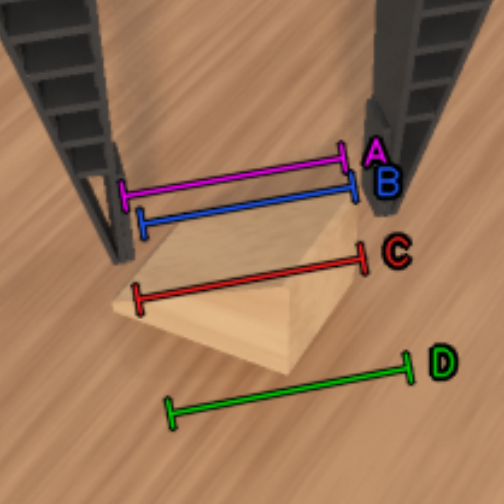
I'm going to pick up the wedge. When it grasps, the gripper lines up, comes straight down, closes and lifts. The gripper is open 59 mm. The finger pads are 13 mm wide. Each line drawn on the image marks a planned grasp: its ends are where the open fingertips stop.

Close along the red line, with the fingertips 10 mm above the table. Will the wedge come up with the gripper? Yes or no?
No
